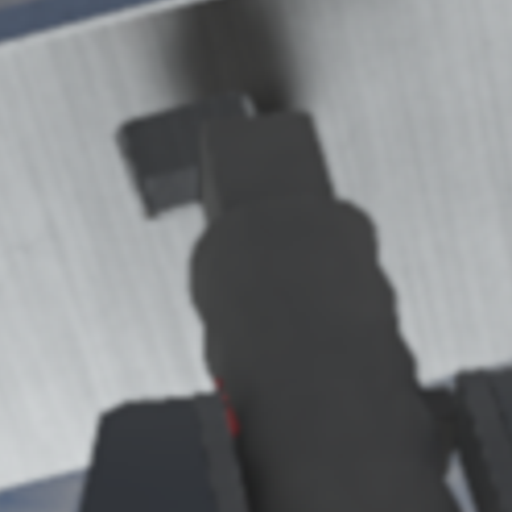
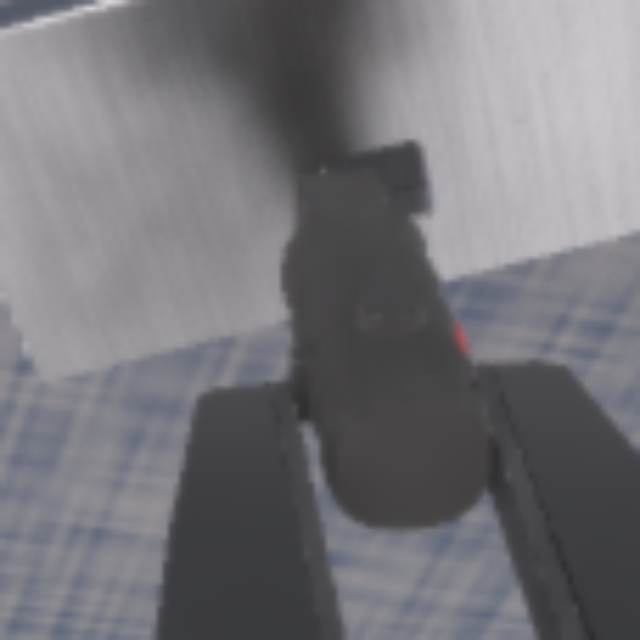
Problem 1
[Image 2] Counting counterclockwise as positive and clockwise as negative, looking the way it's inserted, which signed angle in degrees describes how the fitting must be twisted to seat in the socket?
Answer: 13°
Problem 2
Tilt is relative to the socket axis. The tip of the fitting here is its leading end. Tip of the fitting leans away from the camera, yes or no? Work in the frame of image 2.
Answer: Yes
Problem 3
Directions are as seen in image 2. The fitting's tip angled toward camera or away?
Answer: away
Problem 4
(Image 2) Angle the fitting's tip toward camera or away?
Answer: toward
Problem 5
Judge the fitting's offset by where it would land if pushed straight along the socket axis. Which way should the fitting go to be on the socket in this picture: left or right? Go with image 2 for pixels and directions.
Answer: right
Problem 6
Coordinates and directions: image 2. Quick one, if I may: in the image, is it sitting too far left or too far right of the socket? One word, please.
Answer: left
